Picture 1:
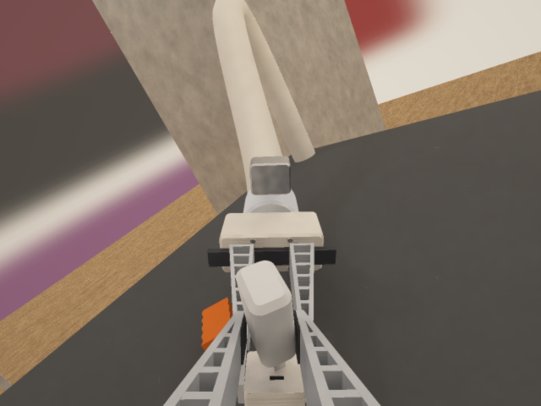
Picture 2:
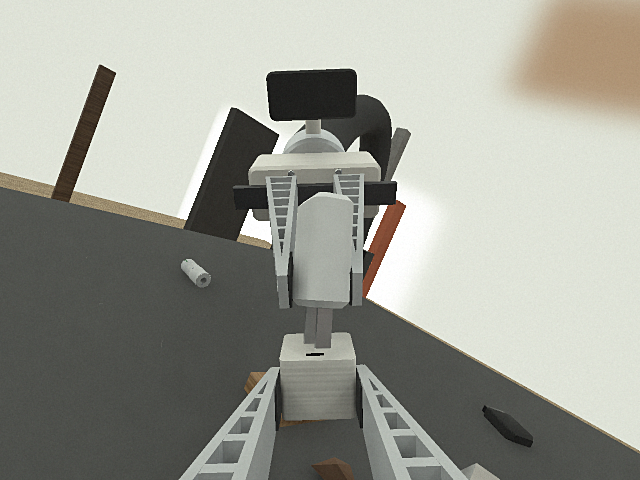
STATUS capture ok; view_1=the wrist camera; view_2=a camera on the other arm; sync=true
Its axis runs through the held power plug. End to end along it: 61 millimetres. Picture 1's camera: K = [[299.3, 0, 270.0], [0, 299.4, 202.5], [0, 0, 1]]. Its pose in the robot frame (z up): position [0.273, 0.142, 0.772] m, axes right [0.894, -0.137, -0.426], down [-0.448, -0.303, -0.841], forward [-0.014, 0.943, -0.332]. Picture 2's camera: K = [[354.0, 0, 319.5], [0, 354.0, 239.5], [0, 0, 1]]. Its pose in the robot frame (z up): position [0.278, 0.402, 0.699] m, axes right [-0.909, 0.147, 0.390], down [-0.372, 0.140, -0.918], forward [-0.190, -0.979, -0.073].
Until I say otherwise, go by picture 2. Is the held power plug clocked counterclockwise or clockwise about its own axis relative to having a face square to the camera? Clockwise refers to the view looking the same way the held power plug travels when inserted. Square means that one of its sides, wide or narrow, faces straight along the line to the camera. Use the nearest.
counterclockwise
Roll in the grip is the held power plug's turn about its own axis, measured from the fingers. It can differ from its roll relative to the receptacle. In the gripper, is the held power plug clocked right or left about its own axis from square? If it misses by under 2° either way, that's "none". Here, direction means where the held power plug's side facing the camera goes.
right
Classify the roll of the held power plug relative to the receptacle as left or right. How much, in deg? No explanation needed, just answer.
right, 21°
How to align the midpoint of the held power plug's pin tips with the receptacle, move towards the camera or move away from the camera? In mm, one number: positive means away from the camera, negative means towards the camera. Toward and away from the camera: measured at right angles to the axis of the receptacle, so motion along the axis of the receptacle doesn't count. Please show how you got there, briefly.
Picture 2: leading end at [316, 346], receptacle at [314, 347]
Picture 1: leading end at [274, 357], receptacle at [276, 367]
Let g be the gap along the axis, d the offset away from picture 2's camera, and s the offset to the right in picture 2
s ≈ 0.6 mm
In picture 2 it looks 0.4 mm out along the axis: 0.91 g + 0.43 d = 0.4
In picture 1 it looks 4.8 mm out along the axis: 0.69 g - 0.73 d - 0.01 s = 4.8
Solving: g = 2.5 mm, d = -4.3 mm
Answer: 4.3
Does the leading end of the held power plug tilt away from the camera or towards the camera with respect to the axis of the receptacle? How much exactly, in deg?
towards, 17°
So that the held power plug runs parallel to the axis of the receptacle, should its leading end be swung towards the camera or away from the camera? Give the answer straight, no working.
away
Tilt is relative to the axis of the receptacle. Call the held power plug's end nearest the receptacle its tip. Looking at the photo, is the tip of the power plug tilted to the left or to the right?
To the left.
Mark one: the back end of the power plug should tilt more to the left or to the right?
left
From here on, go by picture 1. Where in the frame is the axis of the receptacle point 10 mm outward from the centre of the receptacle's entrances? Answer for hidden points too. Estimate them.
[276, 352]
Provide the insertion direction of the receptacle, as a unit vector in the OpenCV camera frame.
[0.02, 0.95, 0.31]
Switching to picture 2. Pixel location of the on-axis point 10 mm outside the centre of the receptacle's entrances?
[314, 324]
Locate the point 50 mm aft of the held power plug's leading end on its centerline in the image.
[323, 225]
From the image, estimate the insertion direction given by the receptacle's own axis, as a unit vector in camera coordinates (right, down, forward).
[0.02, 0.99, 0.14]
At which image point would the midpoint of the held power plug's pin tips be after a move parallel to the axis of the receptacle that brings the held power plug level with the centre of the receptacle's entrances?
[316, 352]
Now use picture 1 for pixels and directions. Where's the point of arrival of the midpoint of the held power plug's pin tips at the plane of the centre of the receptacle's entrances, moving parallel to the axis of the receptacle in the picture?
[275, 360]
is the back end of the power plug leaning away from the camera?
no
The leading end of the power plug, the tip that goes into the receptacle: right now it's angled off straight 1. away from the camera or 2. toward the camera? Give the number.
1
